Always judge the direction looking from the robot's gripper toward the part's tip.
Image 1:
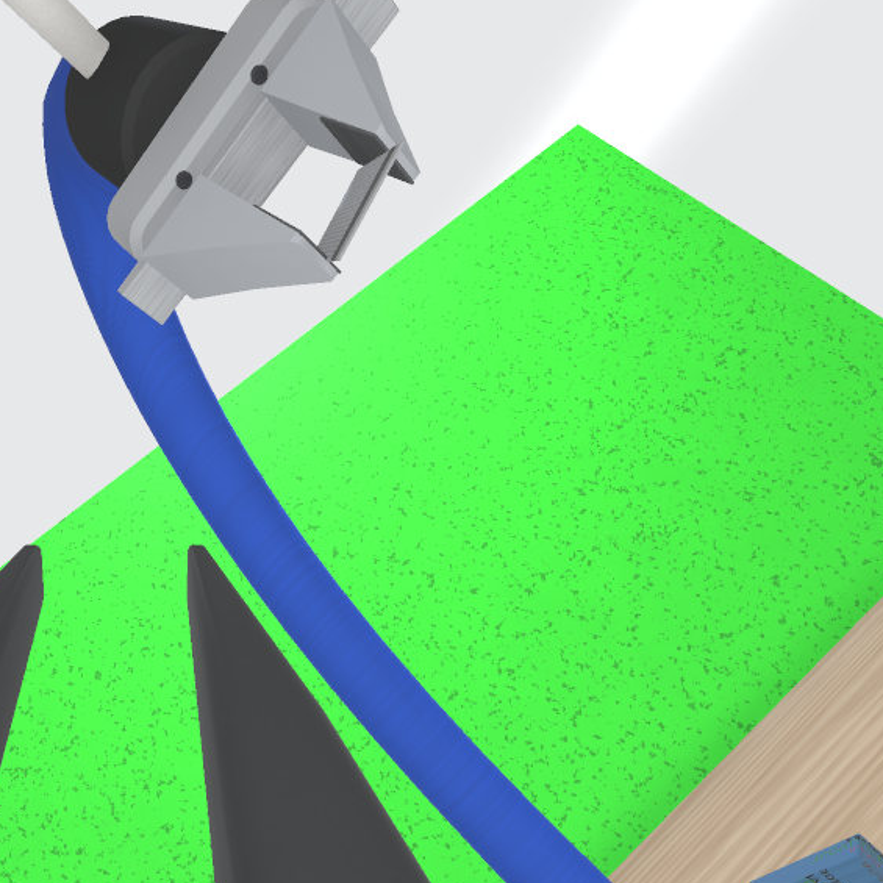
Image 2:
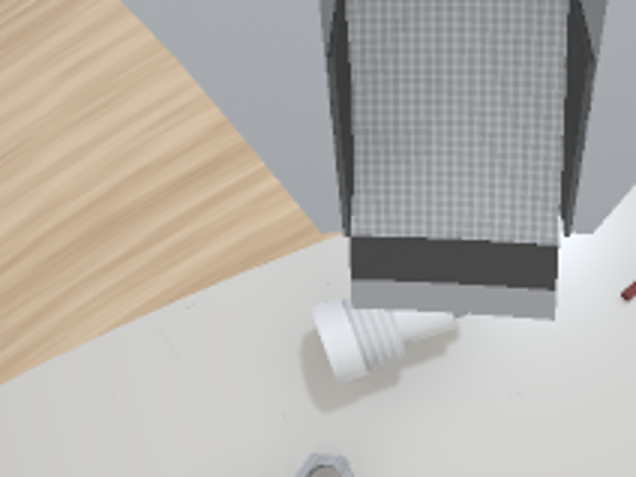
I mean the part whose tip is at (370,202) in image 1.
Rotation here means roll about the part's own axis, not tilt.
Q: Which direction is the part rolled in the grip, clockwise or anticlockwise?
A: Clockwise
